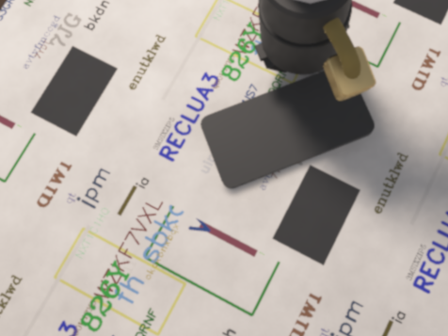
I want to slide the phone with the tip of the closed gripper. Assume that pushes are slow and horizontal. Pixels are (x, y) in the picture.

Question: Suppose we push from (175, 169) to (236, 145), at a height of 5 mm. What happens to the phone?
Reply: It slides along with almost no turn.
